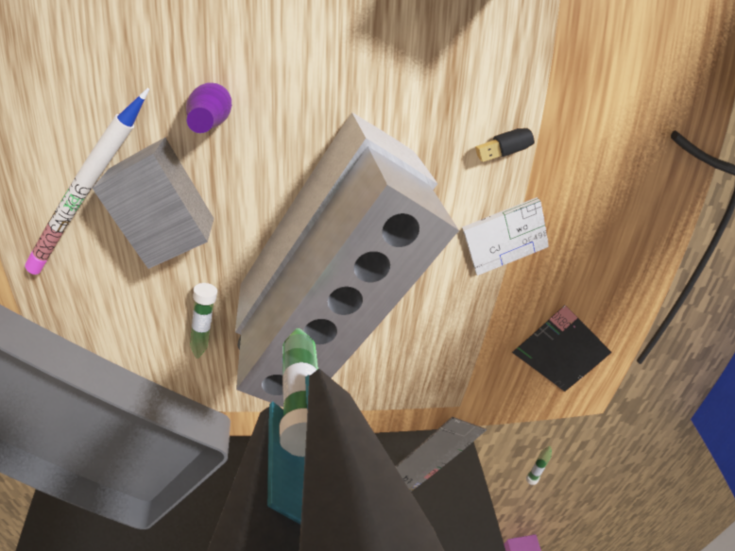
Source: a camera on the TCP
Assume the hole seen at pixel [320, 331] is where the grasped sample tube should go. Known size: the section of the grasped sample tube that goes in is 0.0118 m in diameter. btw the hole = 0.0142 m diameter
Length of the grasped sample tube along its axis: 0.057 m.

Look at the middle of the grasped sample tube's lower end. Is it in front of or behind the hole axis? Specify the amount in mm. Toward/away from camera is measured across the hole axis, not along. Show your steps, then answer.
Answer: Tip at [297, 331], hole at [320, 331]
Gap along the axis ≈ 14.4 mm
Pushed straight in, it lands at [296, 308]
Its miss has a component of 25.2 px toward the viewer
Scale that way ≈ 1.9 px/mm
Offset = 25.2 / 1.9 = 13.3 mm
=> 13.3 mm in front
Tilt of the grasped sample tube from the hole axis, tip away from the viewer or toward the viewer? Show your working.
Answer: If it were straight, the grasped sample tube would be seen about 40° from end-on
It's seen about 33° from end-on
Its back end leans 40 - 33 = 7° toward the viewer, so its tip points away from the viewer
=> Away
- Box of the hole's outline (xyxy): [303, 318, 337, 344]
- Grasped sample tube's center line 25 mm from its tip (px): [300, 372]
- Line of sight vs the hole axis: 41°
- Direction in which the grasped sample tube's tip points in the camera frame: [-0.01, -0.52, 0.86]
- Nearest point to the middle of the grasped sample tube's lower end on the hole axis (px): [322, 355]
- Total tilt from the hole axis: 7°
